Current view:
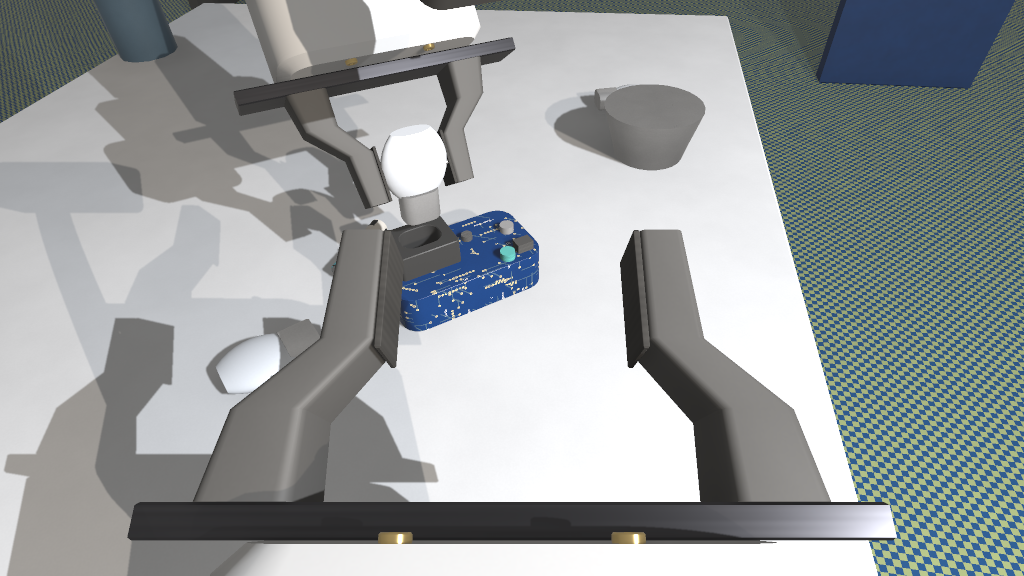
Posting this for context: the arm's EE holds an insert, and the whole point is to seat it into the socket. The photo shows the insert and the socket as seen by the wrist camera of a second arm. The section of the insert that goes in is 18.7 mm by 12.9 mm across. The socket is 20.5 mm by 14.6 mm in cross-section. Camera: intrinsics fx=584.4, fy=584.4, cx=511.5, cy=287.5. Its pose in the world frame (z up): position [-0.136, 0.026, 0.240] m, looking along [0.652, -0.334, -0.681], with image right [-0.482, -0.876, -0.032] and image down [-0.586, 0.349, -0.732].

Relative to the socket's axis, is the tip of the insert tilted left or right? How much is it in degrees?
left, 2.0 degrees
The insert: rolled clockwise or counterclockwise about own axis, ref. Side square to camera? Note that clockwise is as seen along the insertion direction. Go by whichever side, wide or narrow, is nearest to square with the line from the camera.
counterclockwise
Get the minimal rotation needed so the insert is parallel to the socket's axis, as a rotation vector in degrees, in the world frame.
[-2, 0, 0]
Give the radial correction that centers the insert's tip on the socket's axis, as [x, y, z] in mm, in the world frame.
[-1.2, 2.6, 0.0]
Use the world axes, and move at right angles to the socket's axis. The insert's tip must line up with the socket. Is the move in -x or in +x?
-x
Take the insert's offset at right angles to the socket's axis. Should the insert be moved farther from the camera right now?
No
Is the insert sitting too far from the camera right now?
Yes
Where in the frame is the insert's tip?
(421, 215)
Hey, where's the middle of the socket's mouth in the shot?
(420, 236)
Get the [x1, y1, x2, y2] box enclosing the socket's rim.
[399, 225, 440, 248]
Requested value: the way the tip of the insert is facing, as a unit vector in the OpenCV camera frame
[0.00, 0.74, 0.67]
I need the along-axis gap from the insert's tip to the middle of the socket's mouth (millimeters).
11 mm
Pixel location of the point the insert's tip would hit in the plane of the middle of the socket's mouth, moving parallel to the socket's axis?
(424, 233)
